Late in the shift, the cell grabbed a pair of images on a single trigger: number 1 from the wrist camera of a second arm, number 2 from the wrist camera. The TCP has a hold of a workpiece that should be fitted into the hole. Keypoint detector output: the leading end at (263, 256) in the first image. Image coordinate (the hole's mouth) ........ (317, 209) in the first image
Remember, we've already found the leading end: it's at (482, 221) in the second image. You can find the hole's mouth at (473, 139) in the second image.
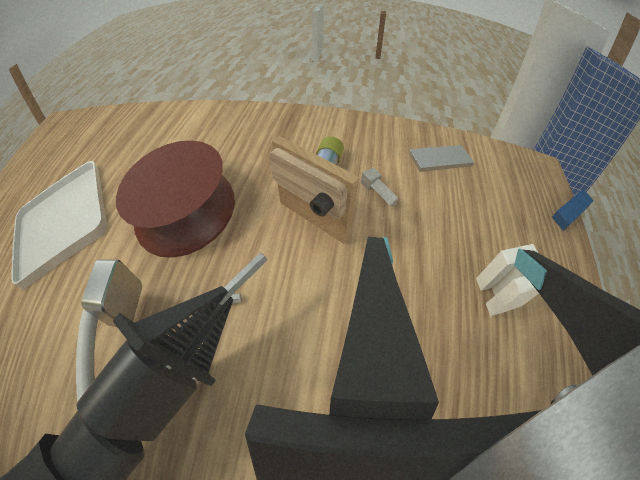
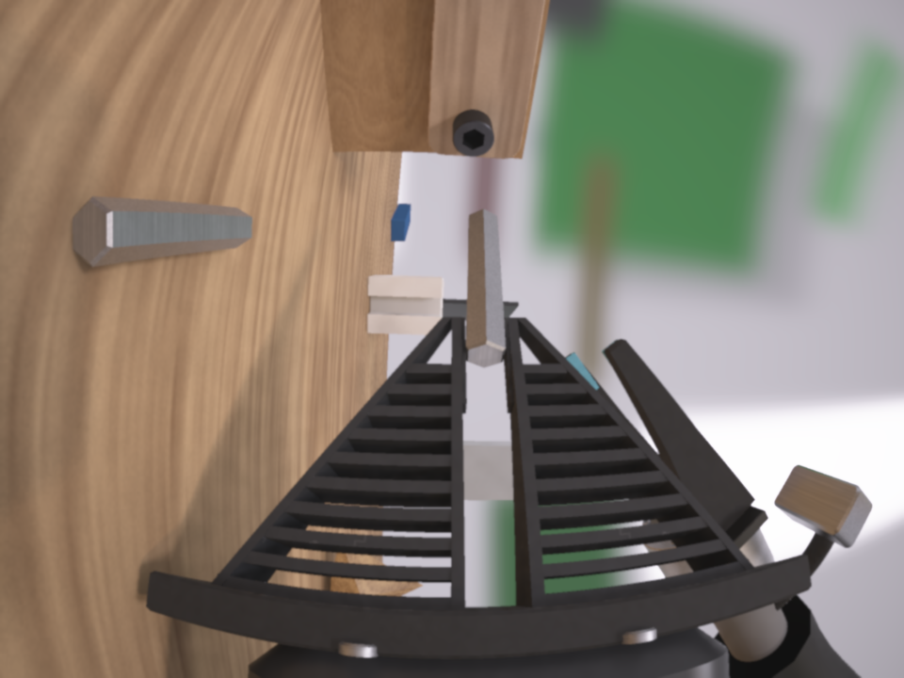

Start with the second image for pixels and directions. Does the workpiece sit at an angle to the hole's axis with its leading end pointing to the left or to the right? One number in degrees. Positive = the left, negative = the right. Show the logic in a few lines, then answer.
Leading end at (482, 221)
30 mm back along its center line: (484, 311)
If it were straight, that would be at (490, 315)
The difference has a component of 5.8 px to the left
At about 5.22 px/mm, that's 5.8 / 5.22 = 1.1 mm
Its rear end leans asin(1.1 / 30) = 2° that way, so its leading end points to the right
=> -2
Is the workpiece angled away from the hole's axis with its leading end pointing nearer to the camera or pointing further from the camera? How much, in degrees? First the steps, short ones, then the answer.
Leading end at (482, 221)
30 mm back along its center line: (484, 311)
If it were straight, that would be at (490, 315)
The difference has a component of 4.9 px nearer to the camera
At about 3.4 px/mm, that's 4.9 / 3.4 = 1.4 mm
Its rear end leans asin(1.4 / 30) = 3° that way, so its leading end points further from the camera
=> 3° further
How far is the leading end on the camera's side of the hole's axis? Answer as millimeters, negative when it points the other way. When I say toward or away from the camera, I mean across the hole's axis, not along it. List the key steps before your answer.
The second image: leading end at (482, 221), hole at (473, 139)
The first image: leading end at (263, 256), hole at (317, 209)
Let g be the gap along the axis, d the offset away from the second image's camera, and s the offset to the right in the second image
s ≈ 0.3 mm
In the second image it looks 19.8 mm out along the axis: 0.44 g + 0.9 d = 19.8
In the first image it looks 44.9 mm out along the axis: 0.87 g - 0.29 d - 0.39 s = 44.9
Solving: g = 50.8 mm, d = -2.8 mm
=> 2.8
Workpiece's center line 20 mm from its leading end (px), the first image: (241, 278)
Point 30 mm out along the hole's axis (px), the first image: (288, 237)
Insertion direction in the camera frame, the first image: [0.61, -0.66, 0.43]
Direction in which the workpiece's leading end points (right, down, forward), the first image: [0.65, -0.66, 0.38]
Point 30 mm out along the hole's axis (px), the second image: (478, 186)
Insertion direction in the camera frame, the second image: [0.00, -0.79, 0.61]
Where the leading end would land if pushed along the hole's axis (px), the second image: (473, 131)
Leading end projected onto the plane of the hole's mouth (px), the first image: (313, 207)
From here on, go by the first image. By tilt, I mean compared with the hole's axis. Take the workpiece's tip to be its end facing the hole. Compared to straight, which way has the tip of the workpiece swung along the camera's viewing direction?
Toward the camera
